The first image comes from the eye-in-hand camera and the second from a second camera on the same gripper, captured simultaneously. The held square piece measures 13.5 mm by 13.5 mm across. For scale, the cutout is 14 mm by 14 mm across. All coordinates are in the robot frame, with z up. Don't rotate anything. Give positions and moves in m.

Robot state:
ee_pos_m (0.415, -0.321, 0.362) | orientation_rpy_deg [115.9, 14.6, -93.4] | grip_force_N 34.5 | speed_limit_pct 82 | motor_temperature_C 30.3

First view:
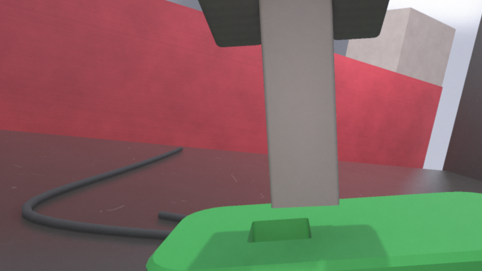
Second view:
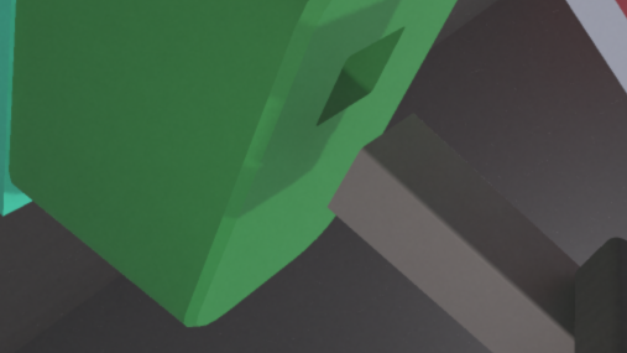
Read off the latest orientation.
[115.9, 14.6, -93.4]
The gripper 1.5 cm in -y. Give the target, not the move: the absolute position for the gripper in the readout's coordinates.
(0.415, -0.336, 0.362)
